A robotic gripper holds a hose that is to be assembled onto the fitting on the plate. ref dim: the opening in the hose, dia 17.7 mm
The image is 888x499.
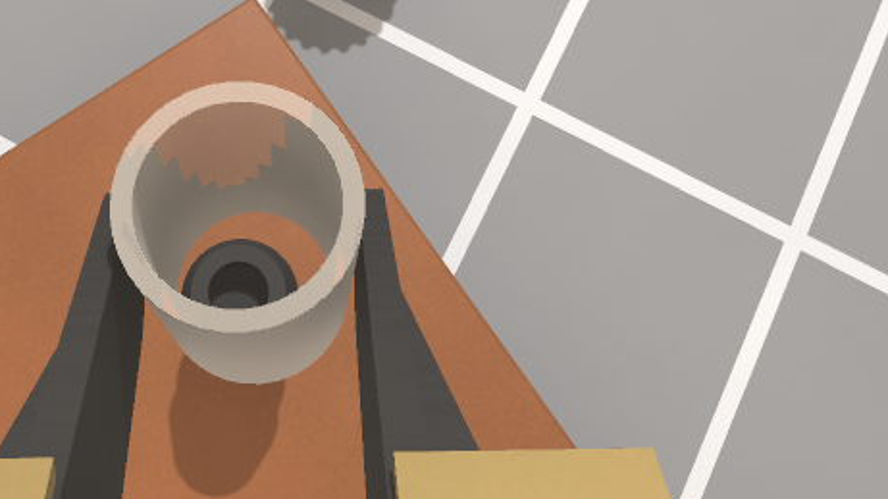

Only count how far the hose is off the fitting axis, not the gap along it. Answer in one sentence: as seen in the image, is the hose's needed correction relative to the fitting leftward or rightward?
Its needed correction is leftward.
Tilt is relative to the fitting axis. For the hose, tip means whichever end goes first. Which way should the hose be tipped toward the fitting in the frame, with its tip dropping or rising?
rising
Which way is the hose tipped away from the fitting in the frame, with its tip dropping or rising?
dropping
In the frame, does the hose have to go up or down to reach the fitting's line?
It has to go up in the frame.
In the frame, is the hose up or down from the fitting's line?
It's down from the line in the frame.
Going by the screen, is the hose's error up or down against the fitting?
The error is down on the screen.
